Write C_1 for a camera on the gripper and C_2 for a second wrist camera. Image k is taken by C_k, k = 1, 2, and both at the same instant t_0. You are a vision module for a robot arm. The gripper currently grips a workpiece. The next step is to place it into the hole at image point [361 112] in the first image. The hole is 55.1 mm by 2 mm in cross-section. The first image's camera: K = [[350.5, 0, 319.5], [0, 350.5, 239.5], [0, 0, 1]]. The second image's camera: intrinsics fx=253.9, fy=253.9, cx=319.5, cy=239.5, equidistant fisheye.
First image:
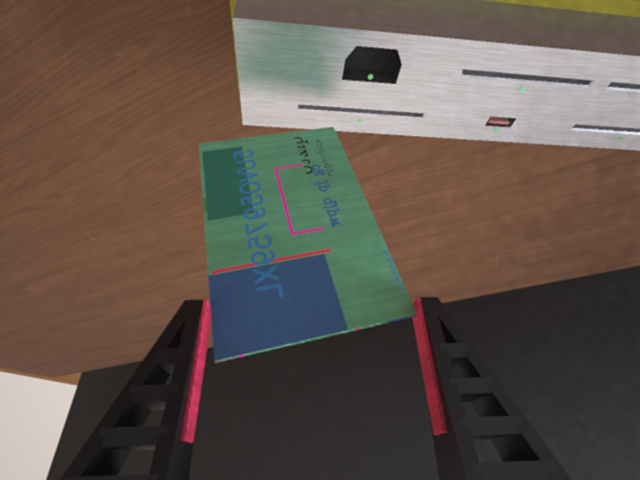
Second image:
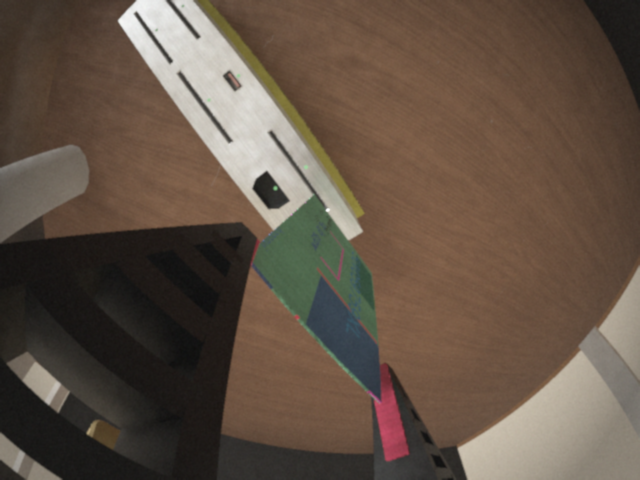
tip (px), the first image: (268, 135)
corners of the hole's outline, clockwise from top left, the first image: (299, 105), (423, 114), (421, 118), (299, 109)
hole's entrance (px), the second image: (299, 171)
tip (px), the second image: (343, 235)
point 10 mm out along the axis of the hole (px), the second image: (298, 175)
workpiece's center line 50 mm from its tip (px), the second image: (336, 277)
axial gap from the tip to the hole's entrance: 16 mm
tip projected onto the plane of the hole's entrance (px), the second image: (340, 223)
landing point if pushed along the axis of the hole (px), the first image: (270, 110)

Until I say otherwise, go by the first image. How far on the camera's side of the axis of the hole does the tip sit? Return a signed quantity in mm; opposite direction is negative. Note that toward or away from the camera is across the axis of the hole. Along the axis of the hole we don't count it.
3

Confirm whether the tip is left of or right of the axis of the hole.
left

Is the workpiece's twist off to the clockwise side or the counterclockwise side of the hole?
counterclockwise

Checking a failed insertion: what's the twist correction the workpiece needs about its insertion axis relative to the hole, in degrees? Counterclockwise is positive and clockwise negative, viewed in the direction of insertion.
-4°

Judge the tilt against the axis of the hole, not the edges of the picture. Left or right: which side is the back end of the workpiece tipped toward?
Right

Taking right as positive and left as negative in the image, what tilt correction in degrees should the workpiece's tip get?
12°

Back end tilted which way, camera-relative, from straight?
Toward the camera.

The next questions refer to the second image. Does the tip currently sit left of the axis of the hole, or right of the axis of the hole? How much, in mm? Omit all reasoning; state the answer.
right, 20 mm
